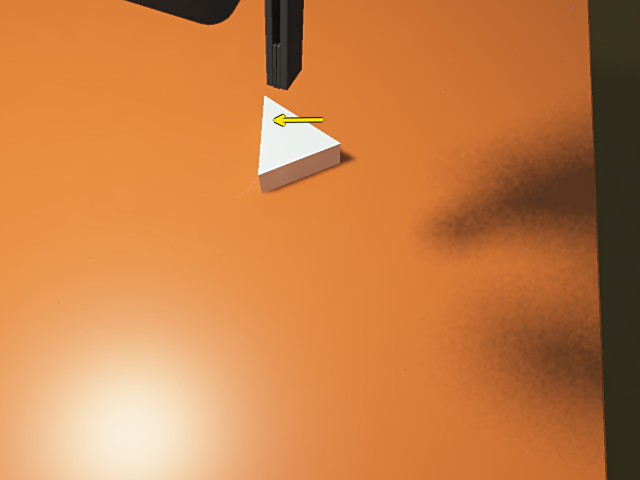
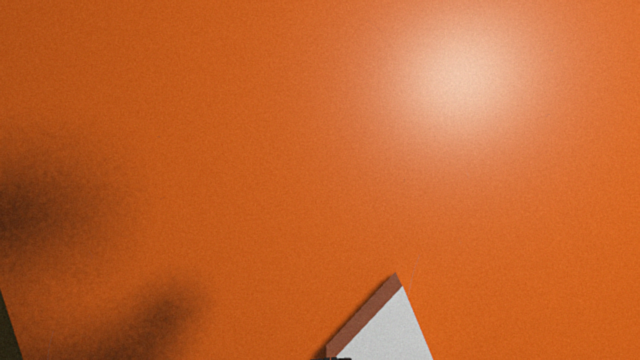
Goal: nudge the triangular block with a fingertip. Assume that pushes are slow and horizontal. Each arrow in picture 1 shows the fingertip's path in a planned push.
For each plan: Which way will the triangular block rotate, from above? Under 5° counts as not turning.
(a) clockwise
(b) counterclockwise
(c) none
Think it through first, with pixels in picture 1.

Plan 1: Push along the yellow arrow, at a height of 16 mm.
Center of mass: (288, 147)
Path: (322, 119) to (275, 120)
Looking along the push, its line passes 25 mm right of the center of mass.
Pushing on the right turns it counterclockwise.
Answer: b
